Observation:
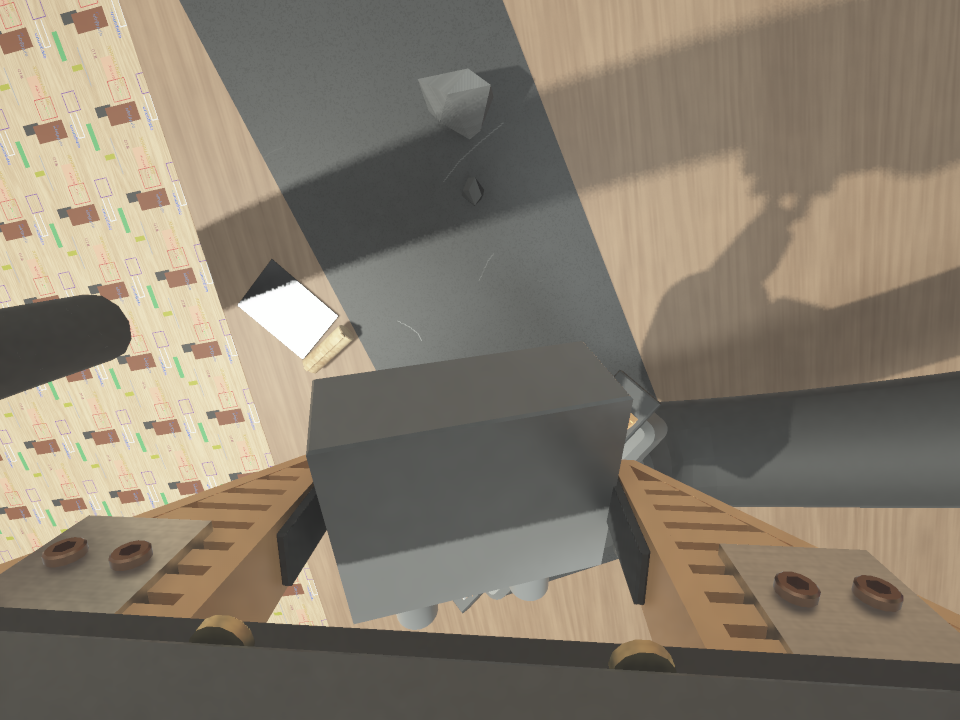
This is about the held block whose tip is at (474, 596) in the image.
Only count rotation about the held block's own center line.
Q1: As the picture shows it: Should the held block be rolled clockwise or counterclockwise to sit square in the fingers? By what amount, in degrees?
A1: clockwise, 18 degrees
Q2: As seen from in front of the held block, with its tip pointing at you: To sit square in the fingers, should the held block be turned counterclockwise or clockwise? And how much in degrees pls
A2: counterclockwise, 18 degrees
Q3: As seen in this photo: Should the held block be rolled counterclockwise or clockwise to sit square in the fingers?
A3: clockwise
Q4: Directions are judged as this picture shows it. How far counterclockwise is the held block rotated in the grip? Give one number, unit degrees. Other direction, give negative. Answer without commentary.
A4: 18
